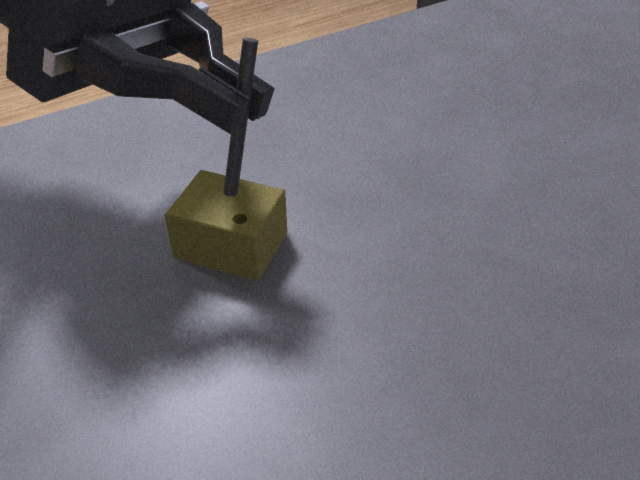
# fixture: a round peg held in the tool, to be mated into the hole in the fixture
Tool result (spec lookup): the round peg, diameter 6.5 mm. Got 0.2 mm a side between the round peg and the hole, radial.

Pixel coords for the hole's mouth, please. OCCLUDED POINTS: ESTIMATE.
(240, 218)
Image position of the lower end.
(230, 193)
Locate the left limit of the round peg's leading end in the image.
(223, 192)
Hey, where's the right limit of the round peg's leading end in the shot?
(237, 194)
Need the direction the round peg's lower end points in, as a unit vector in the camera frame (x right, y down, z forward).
[-0.17, 0.88, 0.45]
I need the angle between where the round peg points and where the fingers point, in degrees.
76
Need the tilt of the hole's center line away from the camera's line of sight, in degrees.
49
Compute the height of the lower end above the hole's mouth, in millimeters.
13.2
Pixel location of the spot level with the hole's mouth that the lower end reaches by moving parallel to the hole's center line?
(233, 215)
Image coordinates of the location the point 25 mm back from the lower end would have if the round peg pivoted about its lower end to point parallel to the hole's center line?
(225, 148)
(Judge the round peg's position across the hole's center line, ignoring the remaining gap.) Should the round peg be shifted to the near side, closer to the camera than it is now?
Yes
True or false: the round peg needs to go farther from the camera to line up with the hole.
False
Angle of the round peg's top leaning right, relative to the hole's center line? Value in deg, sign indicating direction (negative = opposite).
13
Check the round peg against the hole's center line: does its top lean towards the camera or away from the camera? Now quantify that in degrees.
15° away
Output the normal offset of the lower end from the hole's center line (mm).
4.2
